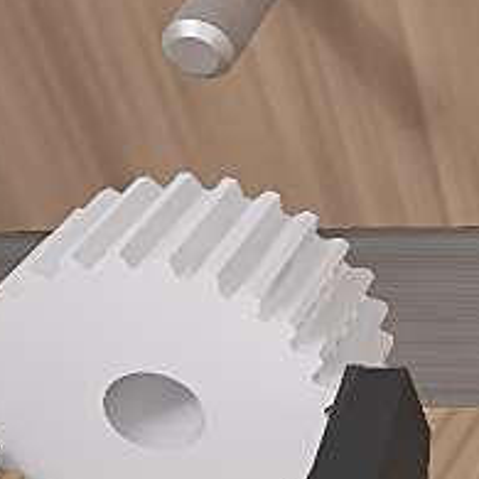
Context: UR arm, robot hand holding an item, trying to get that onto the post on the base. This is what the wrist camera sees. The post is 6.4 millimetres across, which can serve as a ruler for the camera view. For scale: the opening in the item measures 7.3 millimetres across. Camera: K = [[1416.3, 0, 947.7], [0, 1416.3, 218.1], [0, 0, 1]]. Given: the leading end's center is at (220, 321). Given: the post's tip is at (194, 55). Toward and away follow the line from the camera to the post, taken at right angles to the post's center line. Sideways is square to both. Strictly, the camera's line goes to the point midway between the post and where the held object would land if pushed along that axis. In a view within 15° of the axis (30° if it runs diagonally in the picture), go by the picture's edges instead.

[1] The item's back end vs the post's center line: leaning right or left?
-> Left
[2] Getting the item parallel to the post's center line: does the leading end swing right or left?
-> Left
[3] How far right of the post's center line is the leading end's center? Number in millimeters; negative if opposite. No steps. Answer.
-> +12.8
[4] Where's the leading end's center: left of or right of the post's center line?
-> Right
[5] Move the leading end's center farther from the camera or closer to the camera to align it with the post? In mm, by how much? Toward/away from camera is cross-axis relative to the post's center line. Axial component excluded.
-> Closer, 3.0 mm
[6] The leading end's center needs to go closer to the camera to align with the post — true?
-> Yes
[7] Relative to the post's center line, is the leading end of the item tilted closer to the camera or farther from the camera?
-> Farther
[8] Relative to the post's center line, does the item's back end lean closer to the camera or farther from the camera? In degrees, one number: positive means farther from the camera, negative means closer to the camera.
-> -7.8
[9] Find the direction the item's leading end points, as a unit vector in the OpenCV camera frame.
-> [-0.06, -0.48, 0.88]
